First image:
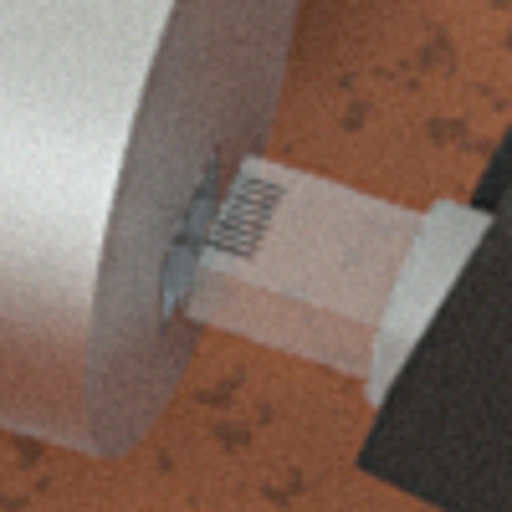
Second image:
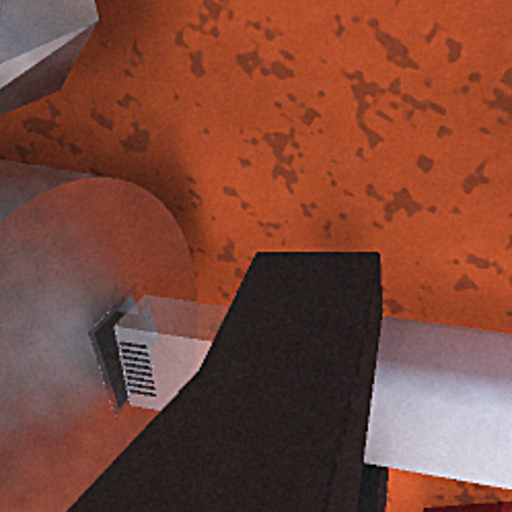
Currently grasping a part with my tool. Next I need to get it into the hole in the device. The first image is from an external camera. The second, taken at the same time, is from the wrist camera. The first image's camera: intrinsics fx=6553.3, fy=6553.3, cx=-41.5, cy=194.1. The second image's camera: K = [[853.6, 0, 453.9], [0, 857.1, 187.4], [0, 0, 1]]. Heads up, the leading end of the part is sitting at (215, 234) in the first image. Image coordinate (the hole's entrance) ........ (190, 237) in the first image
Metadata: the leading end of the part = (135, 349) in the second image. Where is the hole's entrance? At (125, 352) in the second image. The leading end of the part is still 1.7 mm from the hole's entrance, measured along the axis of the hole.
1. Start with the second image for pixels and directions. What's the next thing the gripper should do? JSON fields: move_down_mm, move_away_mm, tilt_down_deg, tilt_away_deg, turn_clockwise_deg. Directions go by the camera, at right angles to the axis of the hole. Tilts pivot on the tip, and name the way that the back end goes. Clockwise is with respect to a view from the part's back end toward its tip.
{"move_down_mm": 0.6, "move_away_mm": 0.7, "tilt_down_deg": 3, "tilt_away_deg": -4, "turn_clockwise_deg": -5}

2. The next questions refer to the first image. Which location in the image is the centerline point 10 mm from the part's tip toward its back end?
(338, 277)

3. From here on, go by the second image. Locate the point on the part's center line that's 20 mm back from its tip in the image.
(291, 374)

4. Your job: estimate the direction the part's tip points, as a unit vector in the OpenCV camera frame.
[-0.98, -0.11, 0.19]

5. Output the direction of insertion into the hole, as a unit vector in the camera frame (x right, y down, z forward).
[-0.95, -0.14, 0.27]

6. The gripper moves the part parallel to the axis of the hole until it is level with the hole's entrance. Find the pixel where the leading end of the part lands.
(123, 346)

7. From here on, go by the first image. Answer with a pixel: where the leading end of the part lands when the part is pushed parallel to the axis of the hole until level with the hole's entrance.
(194, 228)
